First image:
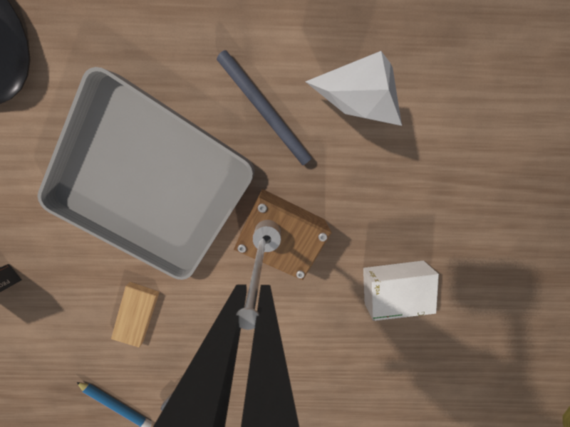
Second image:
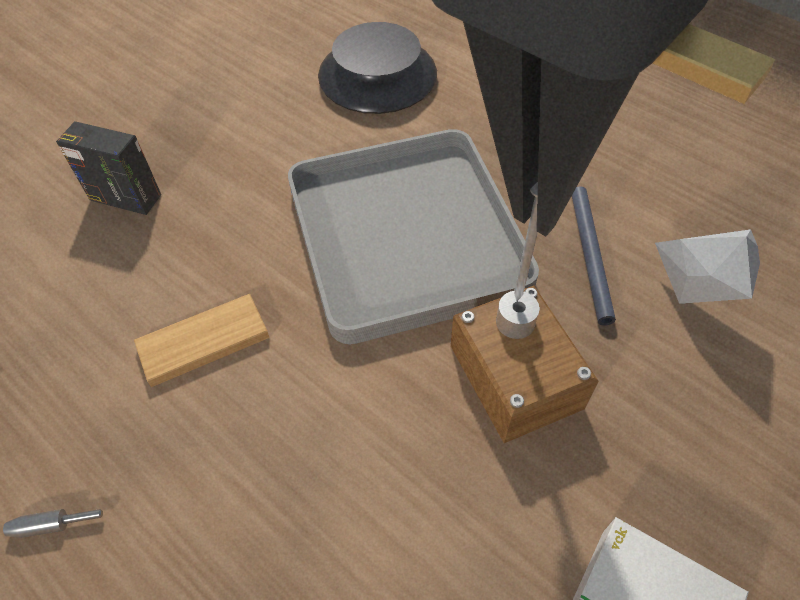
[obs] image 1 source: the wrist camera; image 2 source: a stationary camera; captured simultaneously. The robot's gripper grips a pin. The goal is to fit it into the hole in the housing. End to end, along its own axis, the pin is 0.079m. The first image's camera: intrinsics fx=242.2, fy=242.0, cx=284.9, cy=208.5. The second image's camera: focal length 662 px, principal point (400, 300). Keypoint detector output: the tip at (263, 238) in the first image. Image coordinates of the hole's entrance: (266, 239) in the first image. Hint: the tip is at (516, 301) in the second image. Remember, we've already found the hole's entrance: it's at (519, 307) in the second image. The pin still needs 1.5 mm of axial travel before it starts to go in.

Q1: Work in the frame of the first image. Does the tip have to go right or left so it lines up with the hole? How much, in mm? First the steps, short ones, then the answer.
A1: Tip at (263, 238), hole at (266, 239)
Gap along the axis ≈ 1.5 mm
Pushed straight in, it lands at (263, 237)
Its miss has a component of 3.6 px left
Scale that way ≈ 1.4 px/mm
Offset = 3.6 / 1.4 = 2.6 mm
Answer: right, 2.6 mm
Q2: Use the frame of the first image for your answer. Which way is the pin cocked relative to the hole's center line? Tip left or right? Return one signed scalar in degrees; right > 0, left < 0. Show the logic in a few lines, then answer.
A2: Tip at (263, 238)
50 mm back along its center line: (255, 278)
If it were straight, that would be at (255, 278)
The difference has a component of 0.3 px left
At about 1.97 px/mm, that's 0.3 / 1.97 = 0.2 mm
Its tail end leans asin(0.2 / 50) = 0° that way
Answer: 0
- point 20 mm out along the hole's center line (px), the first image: (264, 252)
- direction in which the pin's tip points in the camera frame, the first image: [-0.01, -0.29, 0.96]
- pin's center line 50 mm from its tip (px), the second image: (531, 235)
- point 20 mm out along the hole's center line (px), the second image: (524, 283)
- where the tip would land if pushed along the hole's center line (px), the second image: (516, 302)
